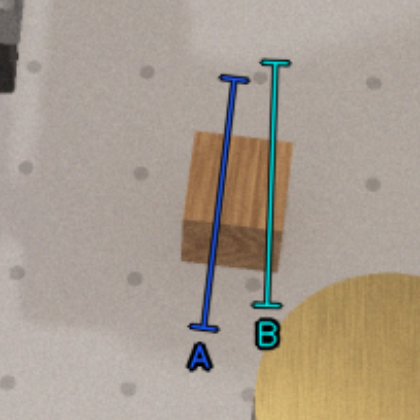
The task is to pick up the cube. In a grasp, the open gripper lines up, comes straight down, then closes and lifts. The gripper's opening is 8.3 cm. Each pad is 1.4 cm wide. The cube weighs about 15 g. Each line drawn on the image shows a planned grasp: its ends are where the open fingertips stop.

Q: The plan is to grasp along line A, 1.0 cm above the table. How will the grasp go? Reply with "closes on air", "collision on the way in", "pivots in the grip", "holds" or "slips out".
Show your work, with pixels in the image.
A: Open fingertips: (203, 327) and (234, 79)
Way in: clear.
The fingers overlap it by 1.9 cm from their tips.
Width at the pads: 2.8 cm
Once gripped, the pads press on it head-on.
Weight: about 15 g
Center of mass: (236, 202), 0.5 cm horizontally from the middle of where it's gripped
The pads can hold that.
Answer: holds
